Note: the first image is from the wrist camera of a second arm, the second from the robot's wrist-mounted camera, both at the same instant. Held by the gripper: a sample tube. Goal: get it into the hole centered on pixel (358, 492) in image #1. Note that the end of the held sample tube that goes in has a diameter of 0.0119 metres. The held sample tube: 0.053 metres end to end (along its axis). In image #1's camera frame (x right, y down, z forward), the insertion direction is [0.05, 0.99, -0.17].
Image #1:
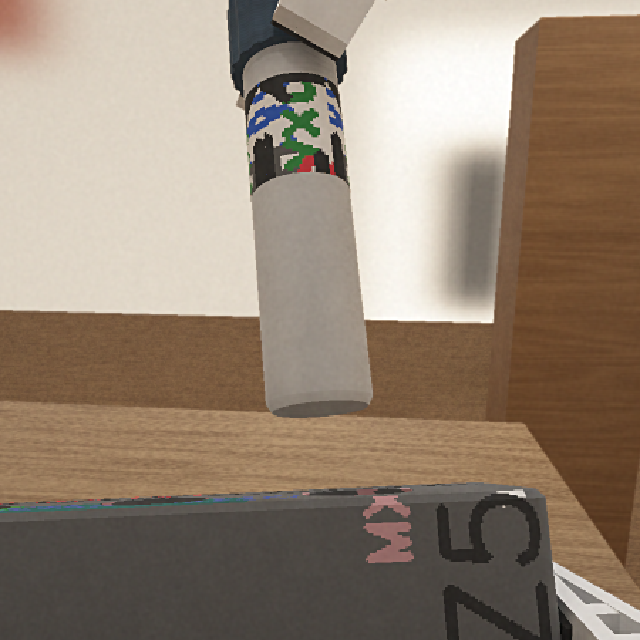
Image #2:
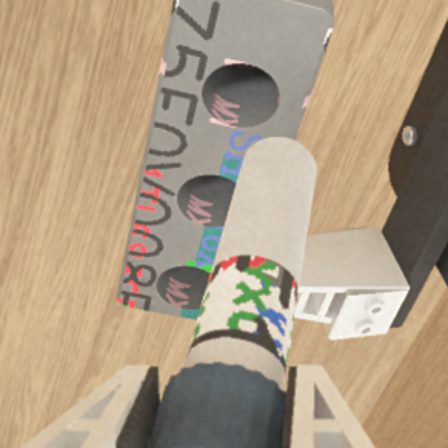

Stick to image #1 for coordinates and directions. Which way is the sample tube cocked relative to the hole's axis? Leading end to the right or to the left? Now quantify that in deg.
2 degrees right
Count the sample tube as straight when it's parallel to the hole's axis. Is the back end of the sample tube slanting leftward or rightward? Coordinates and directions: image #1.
It slants leftward.
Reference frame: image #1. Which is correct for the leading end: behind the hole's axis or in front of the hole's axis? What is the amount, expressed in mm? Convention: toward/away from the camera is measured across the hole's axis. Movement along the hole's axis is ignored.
9 mm in front
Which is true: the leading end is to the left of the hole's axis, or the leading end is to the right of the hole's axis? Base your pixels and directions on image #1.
Left
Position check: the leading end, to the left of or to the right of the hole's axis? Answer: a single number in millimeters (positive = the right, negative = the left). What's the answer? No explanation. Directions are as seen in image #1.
-4
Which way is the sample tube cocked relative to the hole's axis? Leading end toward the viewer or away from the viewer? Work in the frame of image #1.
Toward
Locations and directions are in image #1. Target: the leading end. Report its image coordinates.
(320, 409)
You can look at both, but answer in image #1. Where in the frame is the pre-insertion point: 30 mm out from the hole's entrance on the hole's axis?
(342, 252)
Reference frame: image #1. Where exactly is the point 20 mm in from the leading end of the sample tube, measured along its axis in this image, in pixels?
(304, 242)
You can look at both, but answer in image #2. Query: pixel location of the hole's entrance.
(240, 96)
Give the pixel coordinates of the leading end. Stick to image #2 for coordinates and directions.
(280, 163)
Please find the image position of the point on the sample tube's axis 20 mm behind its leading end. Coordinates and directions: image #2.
(260, 253)
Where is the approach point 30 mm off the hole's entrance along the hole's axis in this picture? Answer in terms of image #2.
(222, 221)
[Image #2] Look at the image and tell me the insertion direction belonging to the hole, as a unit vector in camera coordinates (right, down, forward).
[0.01, -0.57, 0.82]
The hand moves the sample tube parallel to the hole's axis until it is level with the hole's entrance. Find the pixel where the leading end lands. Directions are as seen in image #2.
(282, 127)
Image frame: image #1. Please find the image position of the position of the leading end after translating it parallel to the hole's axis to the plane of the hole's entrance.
(325, 497)
